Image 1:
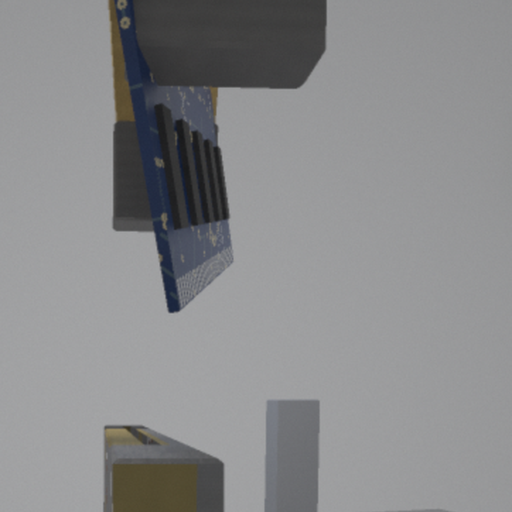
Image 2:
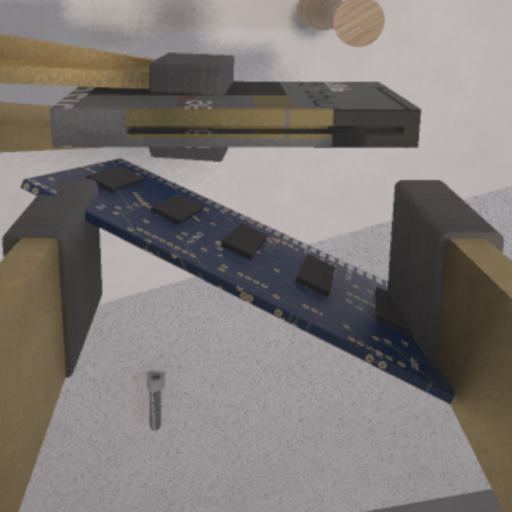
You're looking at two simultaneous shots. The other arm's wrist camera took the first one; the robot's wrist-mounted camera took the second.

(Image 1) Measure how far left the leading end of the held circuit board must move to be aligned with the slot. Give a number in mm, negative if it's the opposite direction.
14.0
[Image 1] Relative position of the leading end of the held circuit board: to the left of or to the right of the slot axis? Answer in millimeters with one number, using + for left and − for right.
-14.0
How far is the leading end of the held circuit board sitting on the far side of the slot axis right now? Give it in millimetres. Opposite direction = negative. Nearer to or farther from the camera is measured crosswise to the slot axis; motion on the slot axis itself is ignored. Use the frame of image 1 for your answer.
-0.9
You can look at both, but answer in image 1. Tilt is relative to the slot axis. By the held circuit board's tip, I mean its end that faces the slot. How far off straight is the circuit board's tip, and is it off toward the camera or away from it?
17°, away from the camera
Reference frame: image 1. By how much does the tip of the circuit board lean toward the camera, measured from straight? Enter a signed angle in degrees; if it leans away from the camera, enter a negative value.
-17°
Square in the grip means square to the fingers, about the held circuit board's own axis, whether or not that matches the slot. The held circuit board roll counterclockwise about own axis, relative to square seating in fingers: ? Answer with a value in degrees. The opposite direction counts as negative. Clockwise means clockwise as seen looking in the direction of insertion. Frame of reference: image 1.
-22
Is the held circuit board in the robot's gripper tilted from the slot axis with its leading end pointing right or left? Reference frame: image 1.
right
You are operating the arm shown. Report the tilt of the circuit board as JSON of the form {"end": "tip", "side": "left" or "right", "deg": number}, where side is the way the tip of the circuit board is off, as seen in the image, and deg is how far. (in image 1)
{"end": "tip", "side": "right", "deg": 10}
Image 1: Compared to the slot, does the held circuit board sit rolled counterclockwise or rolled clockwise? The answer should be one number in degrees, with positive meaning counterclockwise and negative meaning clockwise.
-20
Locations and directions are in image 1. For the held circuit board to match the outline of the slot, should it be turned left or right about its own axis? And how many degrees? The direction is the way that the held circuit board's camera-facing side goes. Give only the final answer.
right, 20°
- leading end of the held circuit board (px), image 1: (211, 280)
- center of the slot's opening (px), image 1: (135, 432)
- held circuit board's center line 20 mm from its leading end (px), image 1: (193, 165)
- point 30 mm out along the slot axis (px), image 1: (136, 274)
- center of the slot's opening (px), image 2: (264, 130)
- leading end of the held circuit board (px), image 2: (261, 226)
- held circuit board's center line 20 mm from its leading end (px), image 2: (241, 250)
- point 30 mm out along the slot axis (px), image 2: (276, 168)
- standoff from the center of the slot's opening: 28.4 mm
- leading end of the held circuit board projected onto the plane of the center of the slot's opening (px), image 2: (253, 180)
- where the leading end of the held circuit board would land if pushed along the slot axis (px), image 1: (209, 433)
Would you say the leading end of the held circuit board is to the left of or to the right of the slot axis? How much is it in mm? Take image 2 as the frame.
left, 5.8 mm
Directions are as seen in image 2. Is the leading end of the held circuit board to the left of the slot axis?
yes
